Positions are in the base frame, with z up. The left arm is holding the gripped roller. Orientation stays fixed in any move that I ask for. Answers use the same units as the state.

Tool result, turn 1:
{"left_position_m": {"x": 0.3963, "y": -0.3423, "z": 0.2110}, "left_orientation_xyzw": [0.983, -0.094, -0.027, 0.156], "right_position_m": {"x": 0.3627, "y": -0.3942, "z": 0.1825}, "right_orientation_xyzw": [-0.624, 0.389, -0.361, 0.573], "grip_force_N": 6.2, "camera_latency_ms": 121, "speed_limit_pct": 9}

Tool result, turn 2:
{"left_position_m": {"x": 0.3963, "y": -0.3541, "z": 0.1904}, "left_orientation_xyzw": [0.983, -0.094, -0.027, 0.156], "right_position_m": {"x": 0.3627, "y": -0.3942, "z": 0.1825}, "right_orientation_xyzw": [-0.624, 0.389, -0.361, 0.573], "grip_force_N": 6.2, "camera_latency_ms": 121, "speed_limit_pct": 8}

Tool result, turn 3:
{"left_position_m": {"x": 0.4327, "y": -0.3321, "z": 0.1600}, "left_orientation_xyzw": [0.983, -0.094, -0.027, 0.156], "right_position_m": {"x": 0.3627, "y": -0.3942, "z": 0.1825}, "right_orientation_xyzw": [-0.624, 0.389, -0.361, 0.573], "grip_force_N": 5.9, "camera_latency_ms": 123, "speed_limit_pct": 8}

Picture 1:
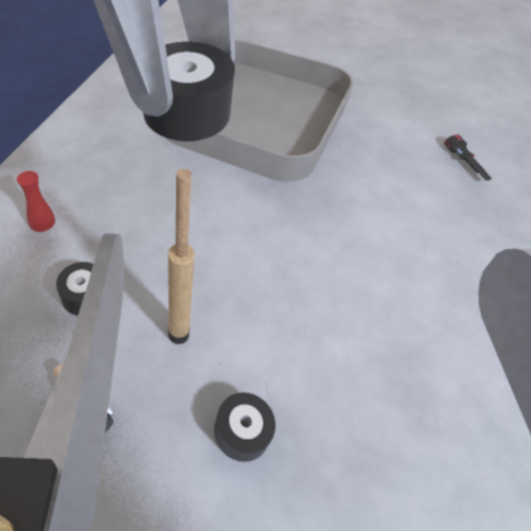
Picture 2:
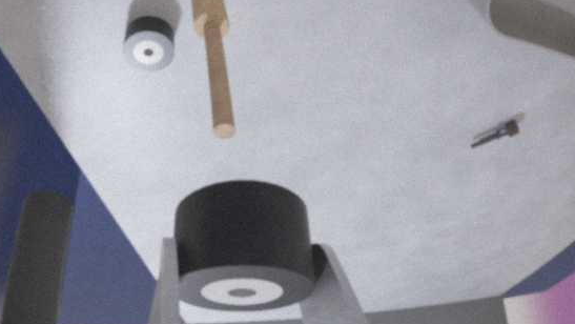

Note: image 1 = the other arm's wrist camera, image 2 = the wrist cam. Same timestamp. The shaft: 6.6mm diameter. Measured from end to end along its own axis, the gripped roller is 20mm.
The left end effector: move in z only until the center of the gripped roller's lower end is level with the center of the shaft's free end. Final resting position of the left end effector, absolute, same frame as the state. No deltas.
{"x": 0.4327, "y": -0.3321, "z": 0.1317}
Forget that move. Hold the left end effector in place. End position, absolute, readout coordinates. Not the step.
{"x": 0.4327, "y": -0.3321, "z": 0.1600}
